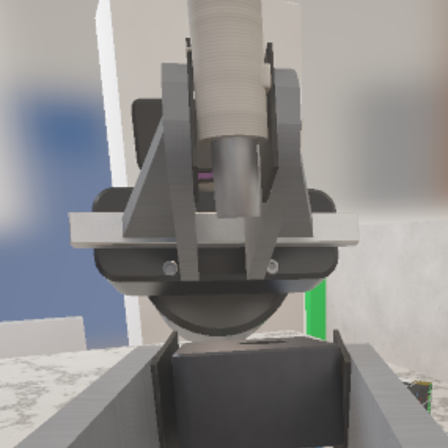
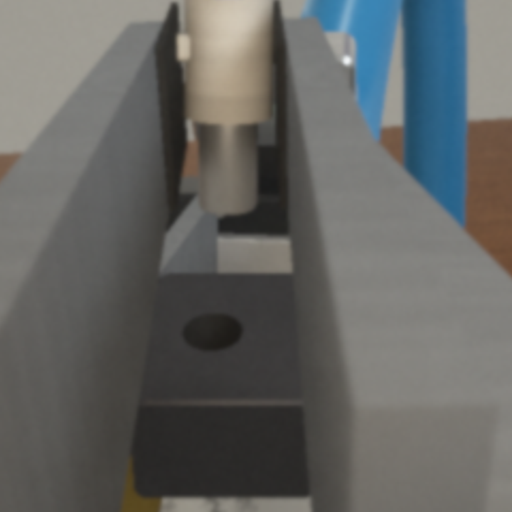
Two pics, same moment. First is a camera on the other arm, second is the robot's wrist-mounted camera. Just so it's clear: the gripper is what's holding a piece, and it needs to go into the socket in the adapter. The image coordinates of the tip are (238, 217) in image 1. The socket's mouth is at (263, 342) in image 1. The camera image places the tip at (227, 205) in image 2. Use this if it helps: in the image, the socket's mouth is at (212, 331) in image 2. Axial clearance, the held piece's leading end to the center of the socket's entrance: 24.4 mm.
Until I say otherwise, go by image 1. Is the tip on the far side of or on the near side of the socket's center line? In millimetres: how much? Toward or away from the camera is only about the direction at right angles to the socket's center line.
3.8 mm to the far side
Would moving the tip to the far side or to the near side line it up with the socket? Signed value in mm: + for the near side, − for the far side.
3.8
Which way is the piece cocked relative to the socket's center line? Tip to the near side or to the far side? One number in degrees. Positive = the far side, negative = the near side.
8.3
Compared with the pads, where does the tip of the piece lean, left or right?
Right
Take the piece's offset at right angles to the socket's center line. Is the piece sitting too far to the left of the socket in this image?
Yes
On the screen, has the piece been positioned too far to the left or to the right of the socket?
It has been positioned too far to the left.
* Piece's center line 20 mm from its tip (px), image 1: (231, 103)
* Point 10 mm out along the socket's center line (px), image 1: (260, 290)
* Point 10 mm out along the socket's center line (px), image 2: (211, 276)
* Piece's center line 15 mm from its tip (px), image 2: (228, 106)
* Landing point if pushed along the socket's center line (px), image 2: (230, 347)
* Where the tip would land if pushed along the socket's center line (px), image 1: (245, 342)
